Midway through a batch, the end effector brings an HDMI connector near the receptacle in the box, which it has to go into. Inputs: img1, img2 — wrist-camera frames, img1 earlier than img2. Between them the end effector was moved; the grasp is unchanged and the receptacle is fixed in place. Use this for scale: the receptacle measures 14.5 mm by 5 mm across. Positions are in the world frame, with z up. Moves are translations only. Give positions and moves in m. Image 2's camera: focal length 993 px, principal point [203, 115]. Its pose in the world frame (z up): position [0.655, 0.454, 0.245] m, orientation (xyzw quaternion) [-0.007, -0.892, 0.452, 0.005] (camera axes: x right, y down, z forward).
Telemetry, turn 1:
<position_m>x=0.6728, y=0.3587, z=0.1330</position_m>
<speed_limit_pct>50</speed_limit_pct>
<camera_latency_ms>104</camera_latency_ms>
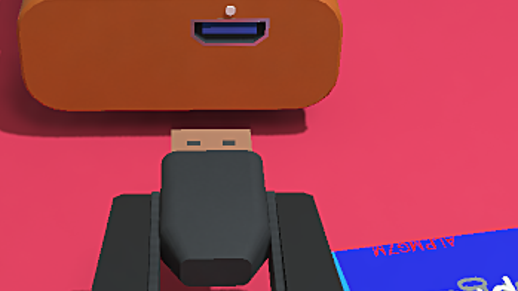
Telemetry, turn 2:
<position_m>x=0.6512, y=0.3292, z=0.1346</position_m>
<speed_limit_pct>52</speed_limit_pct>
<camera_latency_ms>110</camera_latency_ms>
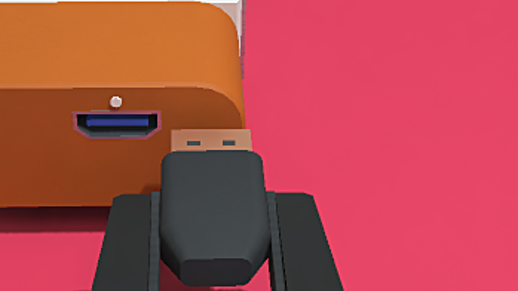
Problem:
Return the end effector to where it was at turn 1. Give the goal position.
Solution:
x=0.6728, y=0.3587, z=0.1330
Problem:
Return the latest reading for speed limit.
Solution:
52%
